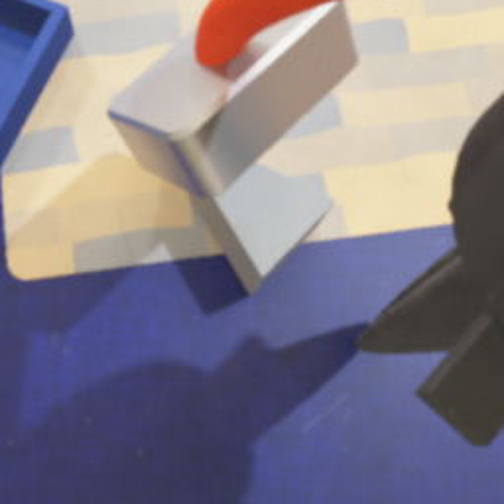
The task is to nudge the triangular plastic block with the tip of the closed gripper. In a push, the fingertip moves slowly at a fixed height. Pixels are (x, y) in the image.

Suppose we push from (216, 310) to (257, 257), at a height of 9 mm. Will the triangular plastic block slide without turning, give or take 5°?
No

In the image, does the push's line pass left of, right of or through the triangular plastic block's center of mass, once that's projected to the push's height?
Right of it

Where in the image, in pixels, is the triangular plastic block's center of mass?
(248, 211)

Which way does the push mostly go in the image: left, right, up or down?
up
